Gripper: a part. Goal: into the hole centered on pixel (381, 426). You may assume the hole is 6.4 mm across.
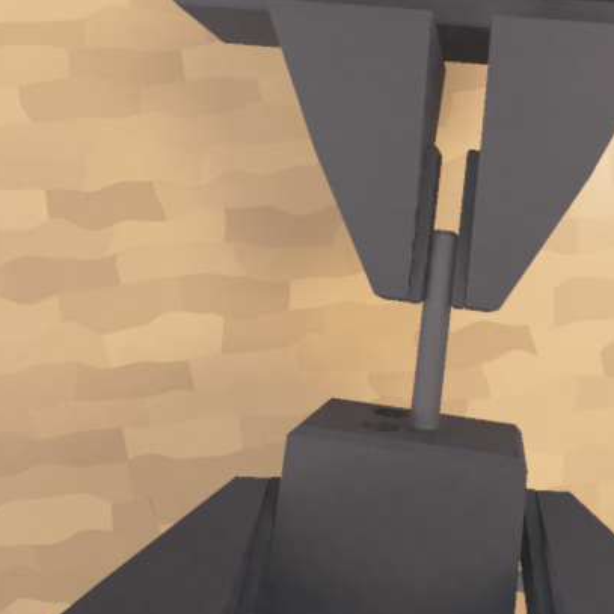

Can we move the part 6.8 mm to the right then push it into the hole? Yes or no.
No. That move goes the wrong way. Move the part 6.8 mm to the left. Then push it straight in.

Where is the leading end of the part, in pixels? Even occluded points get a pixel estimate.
[423, 430]

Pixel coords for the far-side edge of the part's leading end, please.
[423, 428]

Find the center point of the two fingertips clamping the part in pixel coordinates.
[437, 304]

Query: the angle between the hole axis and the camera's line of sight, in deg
77 deg

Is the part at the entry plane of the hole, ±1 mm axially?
yes

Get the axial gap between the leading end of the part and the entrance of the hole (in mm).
0.1 mm

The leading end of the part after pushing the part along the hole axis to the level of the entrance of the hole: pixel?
[423, 431]
